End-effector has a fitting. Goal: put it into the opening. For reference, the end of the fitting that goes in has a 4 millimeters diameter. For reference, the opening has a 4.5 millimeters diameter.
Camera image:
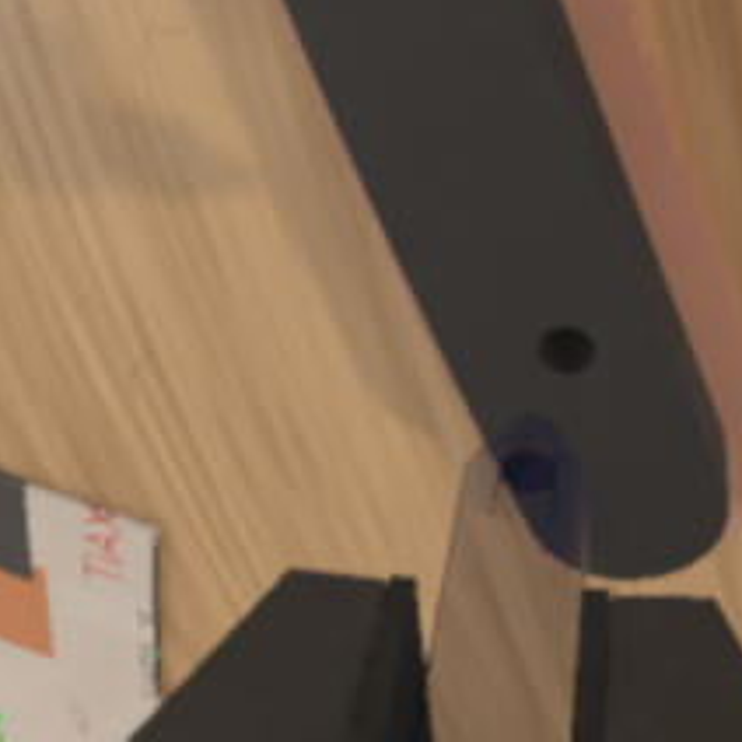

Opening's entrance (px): x=566, y=350
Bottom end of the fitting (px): x=532, y=434
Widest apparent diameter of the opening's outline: 59 px
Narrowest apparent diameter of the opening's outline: 47 px
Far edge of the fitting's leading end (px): x=529, y=454
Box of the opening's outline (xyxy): [537, 326, 596, 374]
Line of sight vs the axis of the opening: 35.0°
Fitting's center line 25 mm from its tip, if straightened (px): x=484, y=707
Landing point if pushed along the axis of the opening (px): x=547, y=352
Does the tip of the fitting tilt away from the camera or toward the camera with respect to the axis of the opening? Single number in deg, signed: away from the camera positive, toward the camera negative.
-1.4
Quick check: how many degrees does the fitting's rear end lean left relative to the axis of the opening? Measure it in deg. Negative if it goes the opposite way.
-1.7
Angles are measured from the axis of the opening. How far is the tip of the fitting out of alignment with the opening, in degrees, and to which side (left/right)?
1.7 degrees, left
